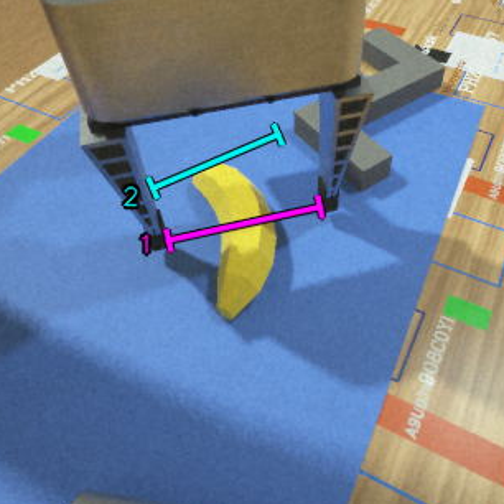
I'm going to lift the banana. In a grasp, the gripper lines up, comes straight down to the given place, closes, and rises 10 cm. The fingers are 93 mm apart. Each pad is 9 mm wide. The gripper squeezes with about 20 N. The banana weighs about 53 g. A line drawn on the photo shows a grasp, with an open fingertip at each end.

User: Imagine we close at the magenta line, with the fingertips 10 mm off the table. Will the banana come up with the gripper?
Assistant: Yes.
